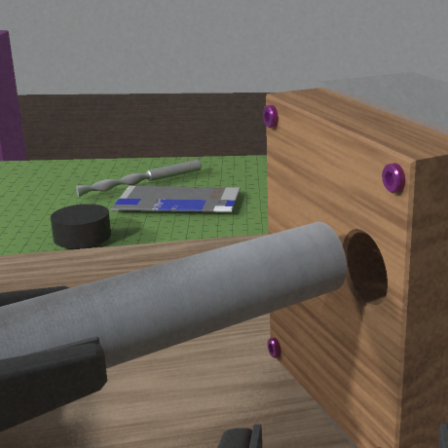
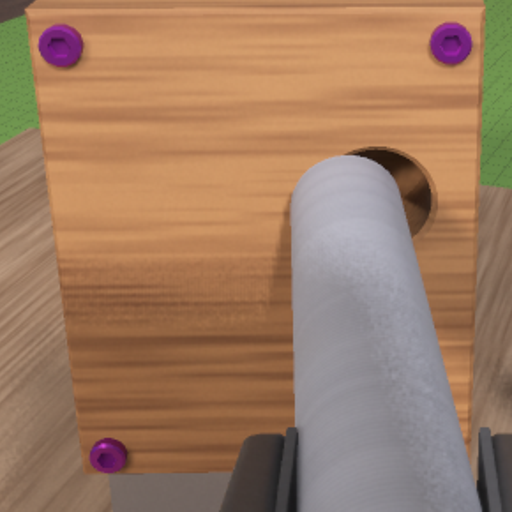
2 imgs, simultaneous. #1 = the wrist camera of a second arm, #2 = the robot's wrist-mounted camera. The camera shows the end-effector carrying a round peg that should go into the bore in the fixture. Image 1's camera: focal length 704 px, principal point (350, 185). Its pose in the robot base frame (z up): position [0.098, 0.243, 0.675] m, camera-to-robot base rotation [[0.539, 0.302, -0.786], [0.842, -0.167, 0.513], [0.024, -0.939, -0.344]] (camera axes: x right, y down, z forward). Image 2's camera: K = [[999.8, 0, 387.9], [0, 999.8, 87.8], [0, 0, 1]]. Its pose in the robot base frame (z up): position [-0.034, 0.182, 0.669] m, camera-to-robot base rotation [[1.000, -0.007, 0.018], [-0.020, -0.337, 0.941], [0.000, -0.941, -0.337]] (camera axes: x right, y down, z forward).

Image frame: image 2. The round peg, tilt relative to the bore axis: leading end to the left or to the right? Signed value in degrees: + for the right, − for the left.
-5
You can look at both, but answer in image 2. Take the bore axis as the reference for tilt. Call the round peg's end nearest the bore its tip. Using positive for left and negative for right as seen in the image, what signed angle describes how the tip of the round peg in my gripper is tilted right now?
5°
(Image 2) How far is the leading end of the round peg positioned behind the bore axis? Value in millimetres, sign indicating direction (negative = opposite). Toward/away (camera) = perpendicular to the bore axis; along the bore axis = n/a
-3.6
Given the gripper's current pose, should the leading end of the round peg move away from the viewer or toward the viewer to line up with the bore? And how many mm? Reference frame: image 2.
Away, 3.6 mm
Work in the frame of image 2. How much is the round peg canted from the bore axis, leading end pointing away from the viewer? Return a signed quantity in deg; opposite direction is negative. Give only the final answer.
0
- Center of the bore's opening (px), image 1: (363, 269)
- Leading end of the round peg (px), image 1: (325, 256)
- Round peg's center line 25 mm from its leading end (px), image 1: (236, 283)
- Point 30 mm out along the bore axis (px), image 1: (255, 299)
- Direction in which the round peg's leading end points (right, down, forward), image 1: [0.80, -0.19, 0.58]
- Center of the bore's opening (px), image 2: (376, 203)
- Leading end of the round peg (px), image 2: (346, 206)
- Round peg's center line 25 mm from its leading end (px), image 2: (357, 288)
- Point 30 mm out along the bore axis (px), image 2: (378, 298)
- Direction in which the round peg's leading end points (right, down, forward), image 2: [-0.10, -0.33, 0.94]
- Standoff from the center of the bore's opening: 8.3 mm
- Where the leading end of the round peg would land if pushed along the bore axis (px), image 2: (347, 183)
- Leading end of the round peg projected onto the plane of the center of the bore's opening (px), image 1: (353, 249)
